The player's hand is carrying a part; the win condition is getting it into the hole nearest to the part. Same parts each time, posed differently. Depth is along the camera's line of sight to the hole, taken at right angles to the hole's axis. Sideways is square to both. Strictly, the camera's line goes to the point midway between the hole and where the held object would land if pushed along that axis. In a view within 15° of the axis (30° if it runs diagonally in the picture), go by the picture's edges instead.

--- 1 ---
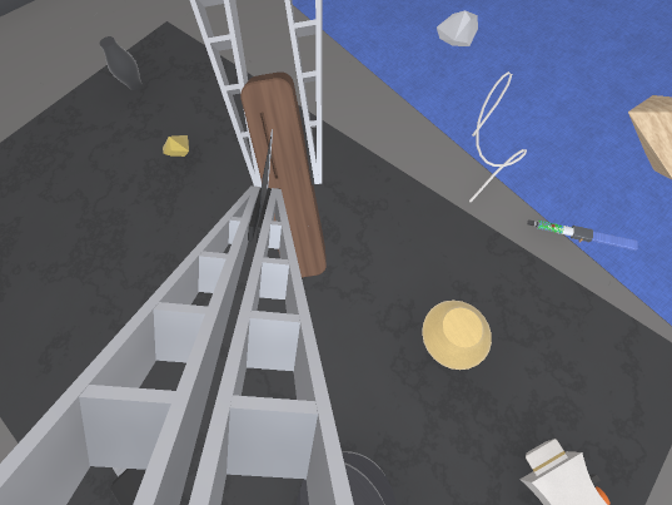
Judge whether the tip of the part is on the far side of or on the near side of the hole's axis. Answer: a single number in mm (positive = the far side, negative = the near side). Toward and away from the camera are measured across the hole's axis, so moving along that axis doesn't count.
3.8
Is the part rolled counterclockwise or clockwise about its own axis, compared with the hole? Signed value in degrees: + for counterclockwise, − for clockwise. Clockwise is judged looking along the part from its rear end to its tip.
-17
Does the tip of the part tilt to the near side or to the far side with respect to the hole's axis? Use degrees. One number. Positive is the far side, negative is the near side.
1
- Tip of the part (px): (269, 162)
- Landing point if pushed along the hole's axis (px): (271, 156)

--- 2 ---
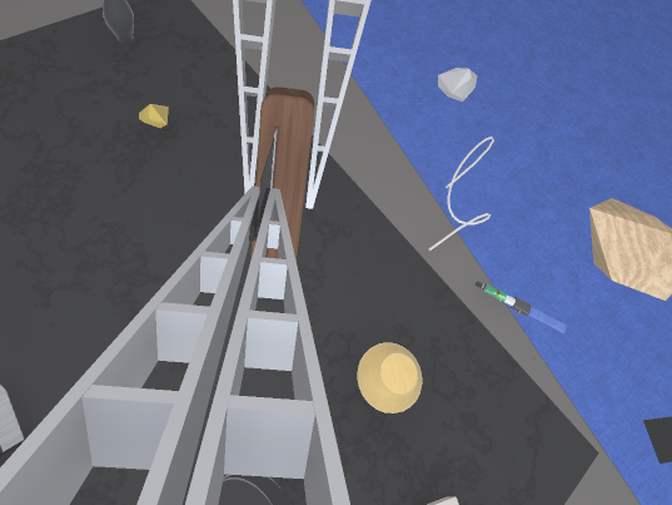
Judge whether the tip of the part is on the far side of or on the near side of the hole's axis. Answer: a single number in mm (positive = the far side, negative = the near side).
0.0
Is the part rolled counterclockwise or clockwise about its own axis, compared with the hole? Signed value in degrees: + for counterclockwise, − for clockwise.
0
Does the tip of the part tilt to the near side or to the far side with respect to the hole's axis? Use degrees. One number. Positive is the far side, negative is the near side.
0
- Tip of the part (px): (273, 161)
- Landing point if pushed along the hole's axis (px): (274, 161)

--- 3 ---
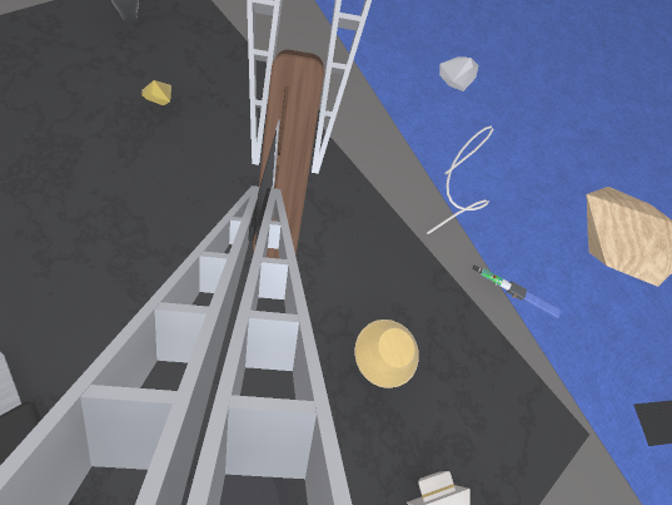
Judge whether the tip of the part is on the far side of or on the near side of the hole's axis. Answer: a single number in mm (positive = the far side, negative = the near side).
10.1
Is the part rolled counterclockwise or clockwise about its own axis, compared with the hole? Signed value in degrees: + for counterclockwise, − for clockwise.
2
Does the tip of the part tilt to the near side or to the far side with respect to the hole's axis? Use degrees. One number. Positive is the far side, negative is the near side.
-8
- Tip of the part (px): (276, 152)
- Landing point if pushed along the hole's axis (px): (278, 144)

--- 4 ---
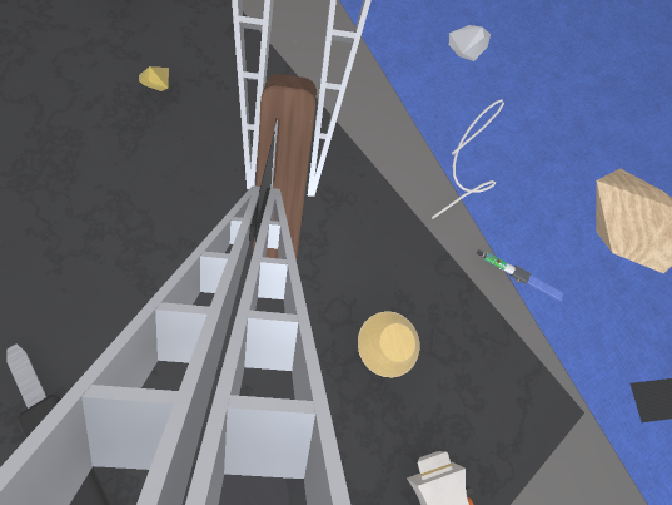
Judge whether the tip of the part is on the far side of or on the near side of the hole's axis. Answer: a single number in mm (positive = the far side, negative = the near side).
0.0
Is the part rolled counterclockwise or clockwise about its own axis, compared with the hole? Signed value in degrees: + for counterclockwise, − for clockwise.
0
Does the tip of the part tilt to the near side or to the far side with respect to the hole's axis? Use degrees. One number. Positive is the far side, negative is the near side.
0
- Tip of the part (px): (274, 152)
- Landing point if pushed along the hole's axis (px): (275, 152)

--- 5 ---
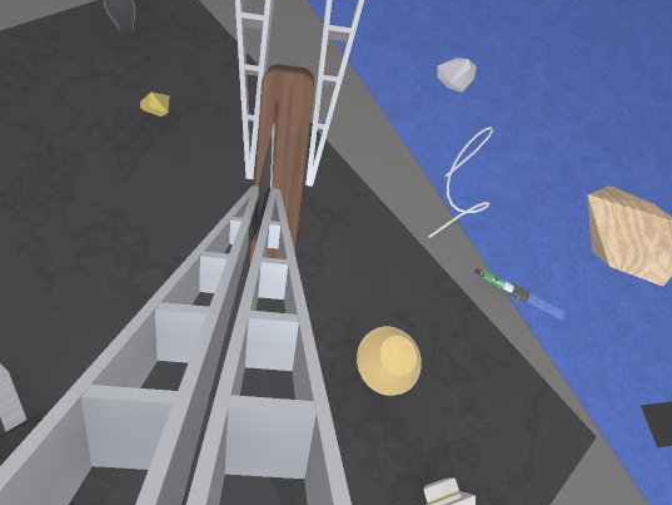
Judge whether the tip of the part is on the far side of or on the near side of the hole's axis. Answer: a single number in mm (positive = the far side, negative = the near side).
6.1
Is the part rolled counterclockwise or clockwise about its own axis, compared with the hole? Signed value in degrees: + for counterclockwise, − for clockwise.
2
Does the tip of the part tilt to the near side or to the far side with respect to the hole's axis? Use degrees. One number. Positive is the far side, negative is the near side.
-3
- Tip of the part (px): (272, 157)
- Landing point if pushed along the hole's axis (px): (274, 151)

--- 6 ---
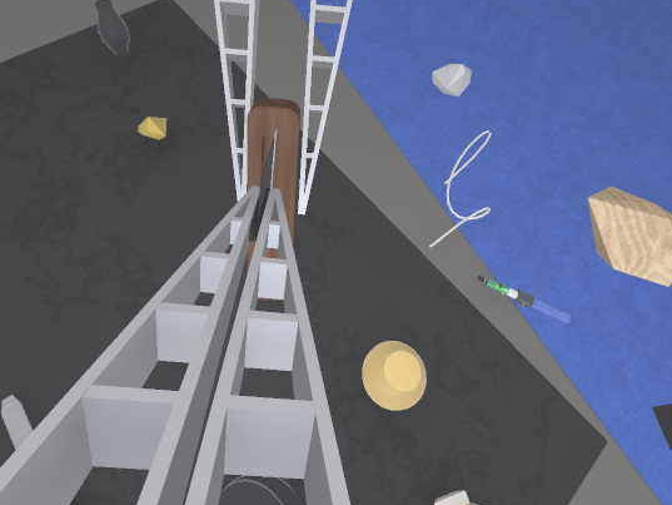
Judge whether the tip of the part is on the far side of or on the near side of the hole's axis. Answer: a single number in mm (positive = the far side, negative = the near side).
-6.7
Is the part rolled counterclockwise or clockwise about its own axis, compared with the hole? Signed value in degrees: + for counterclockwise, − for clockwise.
-3
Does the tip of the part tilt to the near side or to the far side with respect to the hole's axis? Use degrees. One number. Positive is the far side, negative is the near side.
0
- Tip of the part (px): (273, 161)
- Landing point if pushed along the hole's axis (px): (274, 159)

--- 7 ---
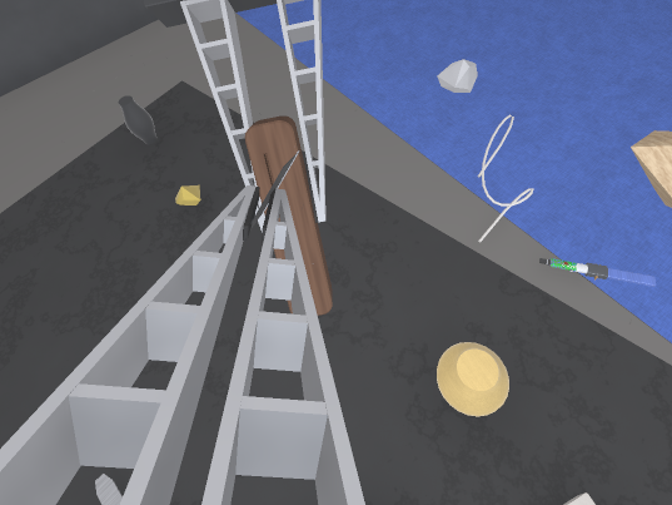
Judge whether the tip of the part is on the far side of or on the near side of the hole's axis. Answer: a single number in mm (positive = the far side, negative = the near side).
-6.6
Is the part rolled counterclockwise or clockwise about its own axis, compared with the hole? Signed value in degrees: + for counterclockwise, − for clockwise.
-42
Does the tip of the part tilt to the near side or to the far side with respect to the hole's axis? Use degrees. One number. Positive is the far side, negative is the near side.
6
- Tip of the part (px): (282, 180)
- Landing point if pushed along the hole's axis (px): (283, 175)

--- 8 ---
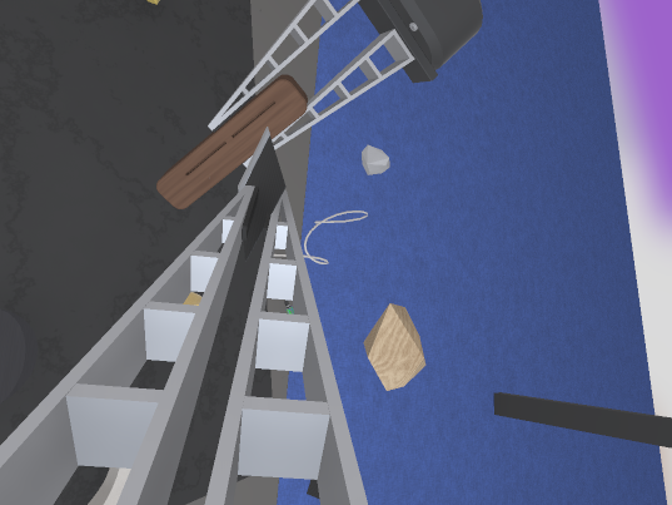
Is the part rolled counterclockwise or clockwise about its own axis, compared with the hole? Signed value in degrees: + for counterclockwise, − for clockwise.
23
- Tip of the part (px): (252, 157)
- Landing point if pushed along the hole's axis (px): (266, 123)
